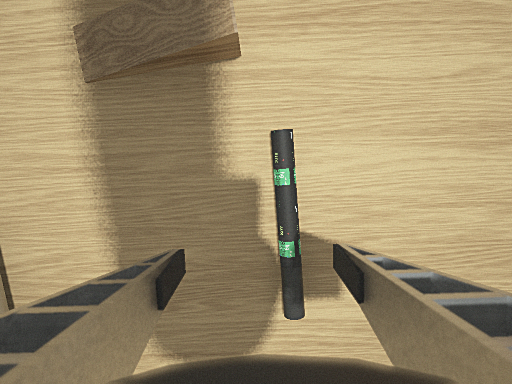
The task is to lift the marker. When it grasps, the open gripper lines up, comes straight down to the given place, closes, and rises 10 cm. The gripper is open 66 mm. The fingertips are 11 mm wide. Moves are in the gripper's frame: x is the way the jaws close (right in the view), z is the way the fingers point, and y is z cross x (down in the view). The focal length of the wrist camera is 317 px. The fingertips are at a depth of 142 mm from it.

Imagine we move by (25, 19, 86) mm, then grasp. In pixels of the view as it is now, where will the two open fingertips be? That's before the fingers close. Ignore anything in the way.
(247, 245) and (338, 242)

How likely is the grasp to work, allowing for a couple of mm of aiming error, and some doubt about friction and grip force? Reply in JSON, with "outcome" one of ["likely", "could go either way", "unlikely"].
{"outcome": "unlikely"}
